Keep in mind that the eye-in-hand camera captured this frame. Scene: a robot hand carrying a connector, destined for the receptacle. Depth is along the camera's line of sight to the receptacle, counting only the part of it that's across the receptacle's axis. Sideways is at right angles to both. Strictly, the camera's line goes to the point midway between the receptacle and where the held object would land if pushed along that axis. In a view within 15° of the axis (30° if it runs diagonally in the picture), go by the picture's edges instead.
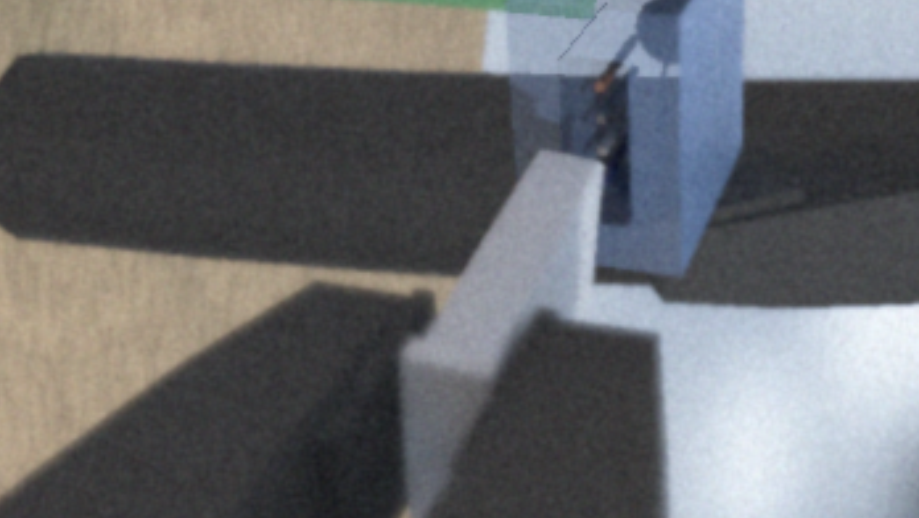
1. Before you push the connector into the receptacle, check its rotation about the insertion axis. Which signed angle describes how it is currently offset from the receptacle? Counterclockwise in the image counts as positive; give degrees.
-8°

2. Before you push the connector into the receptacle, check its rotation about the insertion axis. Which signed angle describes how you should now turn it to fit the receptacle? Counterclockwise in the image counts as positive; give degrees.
+8°

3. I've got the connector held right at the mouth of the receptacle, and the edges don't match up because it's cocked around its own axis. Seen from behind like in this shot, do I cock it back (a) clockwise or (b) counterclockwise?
b

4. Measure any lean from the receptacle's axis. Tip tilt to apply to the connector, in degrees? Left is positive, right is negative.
-2°

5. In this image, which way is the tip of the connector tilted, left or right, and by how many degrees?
Left, 2 degrees

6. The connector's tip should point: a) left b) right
b

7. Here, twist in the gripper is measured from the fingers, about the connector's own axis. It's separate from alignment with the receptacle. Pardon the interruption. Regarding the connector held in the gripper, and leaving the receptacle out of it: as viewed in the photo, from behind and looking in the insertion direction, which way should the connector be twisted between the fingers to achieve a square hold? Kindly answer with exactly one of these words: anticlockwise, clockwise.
anticlockwise

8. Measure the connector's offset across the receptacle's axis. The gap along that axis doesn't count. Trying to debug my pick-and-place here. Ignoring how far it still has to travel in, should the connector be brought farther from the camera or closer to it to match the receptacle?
Closer

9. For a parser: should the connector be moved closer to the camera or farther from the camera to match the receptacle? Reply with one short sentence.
It should be moved closer to the camera.

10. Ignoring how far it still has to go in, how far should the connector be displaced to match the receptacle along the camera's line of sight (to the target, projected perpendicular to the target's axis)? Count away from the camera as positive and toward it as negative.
-6 mm
